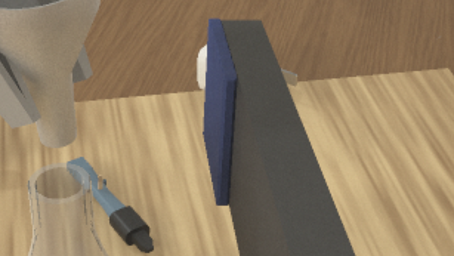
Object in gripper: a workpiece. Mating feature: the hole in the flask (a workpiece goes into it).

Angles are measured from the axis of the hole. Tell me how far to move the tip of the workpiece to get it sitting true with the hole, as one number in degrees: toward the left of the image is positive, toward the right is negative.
4°

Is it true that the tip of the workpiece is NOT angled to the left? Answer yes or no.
yes

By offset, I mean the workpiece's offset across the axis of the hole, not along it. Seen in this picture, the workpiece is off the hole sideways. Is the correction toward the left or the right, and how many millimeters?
Toward the left, 1.1 mm

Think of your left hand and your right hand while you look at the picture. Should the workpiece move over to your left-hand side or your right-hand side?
It should move over to the left-hand side.

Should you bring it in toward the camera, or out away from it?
In toward the camera
